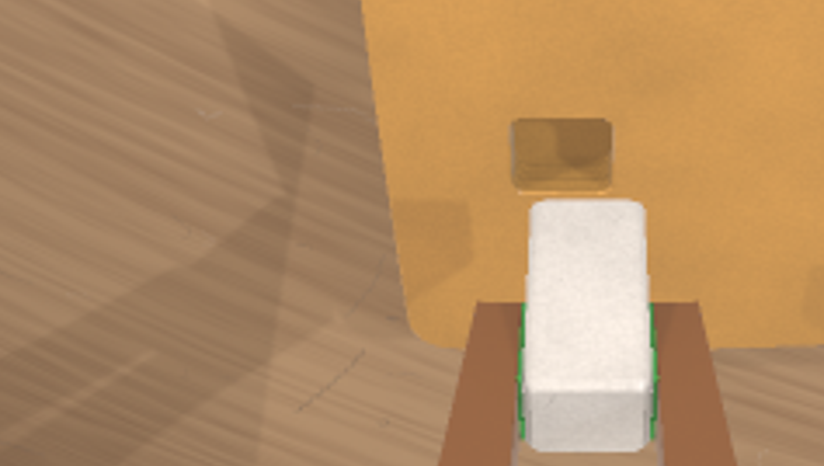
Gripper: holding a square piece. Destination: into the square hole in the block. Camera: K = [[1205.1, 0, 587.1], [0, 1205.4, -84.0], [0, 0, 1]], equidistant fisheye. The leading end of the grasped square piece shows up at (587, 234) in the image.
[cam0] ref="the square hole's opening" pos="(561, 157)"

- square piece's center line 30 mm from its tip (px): (587, 406)
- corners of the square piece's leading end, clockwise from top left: (537, 200), (637, 200), (634, 265), (540, 265)
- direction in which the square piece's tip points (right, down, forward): [0.00, -0.53, 0.85]
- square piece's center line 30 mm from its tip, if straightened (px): (587, 406)
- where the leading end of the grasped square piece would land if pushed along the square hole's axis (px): (587, 127)
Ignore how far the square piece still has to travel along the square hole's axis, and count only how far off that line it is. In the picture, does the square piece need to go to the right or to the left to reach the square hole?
It needs to go to the left.
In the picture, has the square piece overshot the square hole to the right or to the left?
It has overshot to the right.
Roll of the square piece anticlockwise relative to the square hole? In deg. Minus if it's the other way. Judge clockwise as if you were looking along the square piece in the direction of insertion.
0
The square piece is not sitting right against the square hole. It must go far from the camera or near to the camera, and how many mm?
Far from the camera, by 6.5 mm.
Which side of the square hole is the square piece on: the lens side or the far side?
the lens side
